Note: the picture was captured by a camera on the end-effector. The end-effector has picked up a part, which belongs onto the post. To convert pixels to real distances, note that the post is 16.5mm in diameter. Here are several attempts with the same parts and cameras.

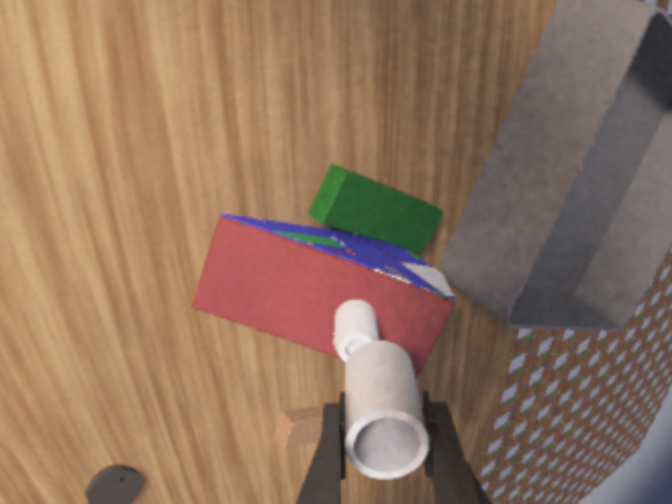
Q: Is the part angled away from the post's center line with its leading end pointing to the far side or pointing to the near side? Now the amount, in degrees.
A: 0°

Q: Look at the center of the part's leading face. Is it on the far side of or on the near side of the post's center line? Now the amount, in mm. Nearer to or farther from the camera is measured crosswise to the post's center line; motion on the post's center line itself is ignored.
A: 5.7 mm to the near side
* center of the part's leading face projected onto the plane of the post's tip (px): [374, 333]
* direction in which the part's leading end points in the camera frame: [-0.02, -0.51, 0.86]

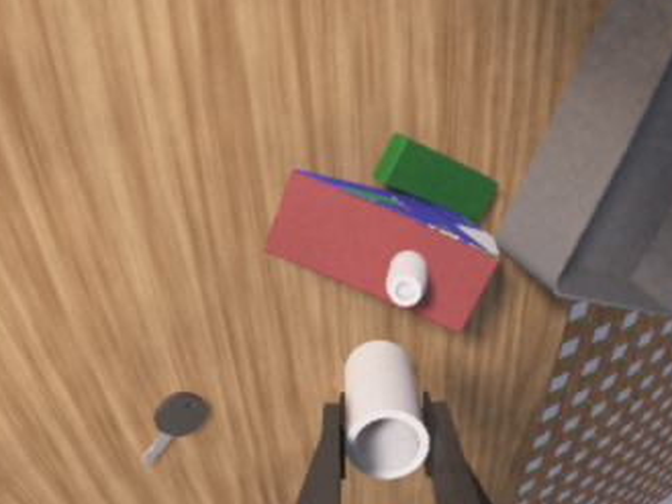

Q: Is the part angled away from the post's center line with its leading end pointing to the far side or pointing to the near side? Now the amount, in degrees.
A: 2° to the far side

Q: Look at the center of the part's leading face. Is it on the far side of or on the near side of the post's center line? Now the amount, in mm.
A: 4.4 mm to the far side
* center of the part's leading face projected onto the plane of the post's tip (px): [393, 298]
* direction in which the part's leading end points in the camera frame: [-0.02, -0.51, 0.86]

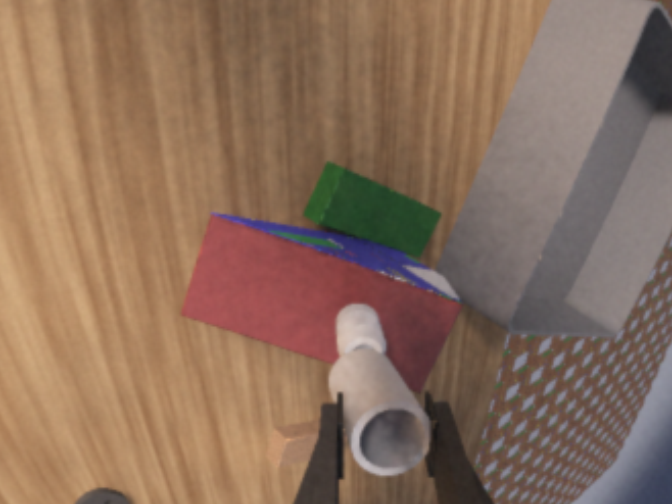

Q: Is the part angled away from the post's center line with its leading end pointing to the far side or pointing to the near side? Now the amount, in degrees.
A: 3° to the far side

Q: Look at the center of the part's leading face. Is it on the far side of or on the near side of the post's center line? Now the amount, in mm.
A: 2.1 mm to the far side
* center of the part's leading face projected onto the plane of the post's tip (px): [358, 362]
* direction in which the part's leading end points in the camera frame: [-0.18, -0.40, 0.90]

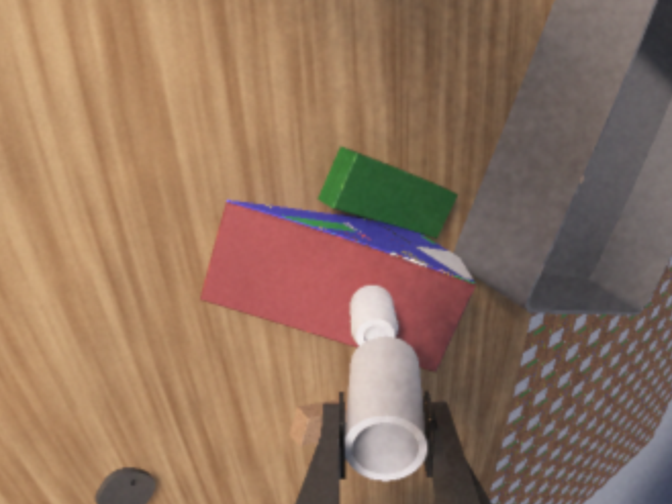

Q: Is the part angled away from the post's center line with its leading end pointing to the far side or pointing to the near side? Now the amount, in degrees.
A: 4° to the near side

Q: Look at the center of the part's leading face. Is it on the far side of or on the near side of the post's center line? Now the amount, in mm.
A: 0.9 mm to the far side
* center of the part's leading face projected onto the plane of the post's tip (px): [380, 338]
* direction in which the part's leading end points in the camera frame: [0.04, -0.57, 0.82]
